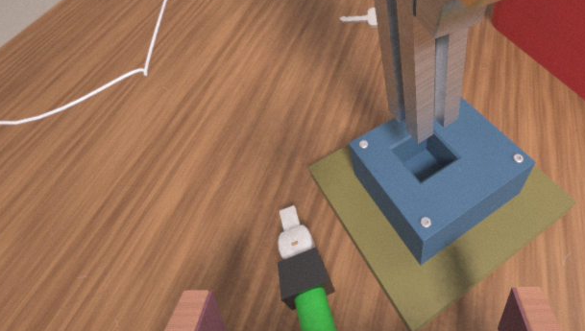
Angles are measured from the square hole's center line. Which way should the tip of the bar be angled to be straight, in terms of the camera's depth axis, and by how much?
Toward the camera, 2.8°

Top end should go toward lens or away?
away

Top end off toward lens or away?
toward

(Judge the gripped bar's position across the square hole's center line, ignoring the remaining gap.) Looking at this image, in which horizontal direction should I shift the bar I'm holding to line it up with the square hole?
To the right.

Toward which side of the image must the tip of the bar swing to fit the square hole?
Left

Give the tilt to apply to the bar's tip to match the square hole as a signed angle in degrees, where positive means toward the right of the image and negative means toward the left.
-2.8°

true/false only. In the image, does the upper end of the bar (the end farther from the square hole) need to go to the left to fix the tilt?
false
